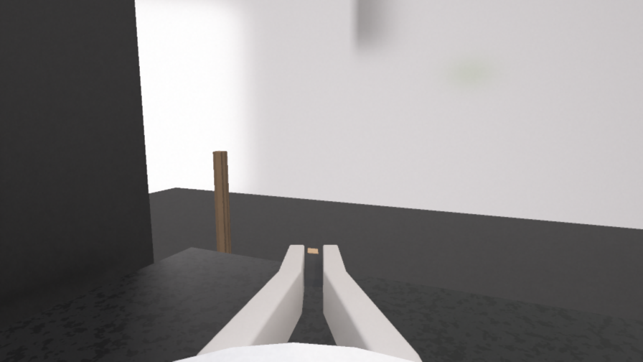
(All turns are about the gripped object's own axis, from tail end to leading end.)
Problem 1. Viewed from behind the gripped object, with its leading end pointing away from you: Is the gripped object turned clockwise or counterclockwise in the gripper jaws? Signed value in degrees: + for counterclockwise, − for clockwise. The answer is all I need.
-6
